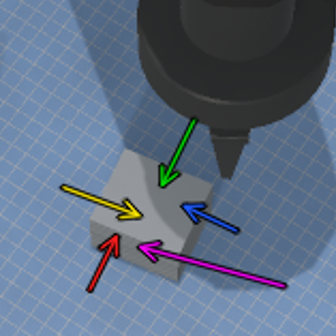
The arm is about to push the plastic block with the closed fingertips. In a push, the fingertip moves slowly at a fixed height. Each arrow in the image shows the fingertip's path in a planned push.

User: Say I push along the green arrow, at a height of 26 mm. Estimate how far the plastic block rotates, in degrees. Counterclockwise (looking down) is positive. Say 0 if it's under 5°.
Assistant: 0
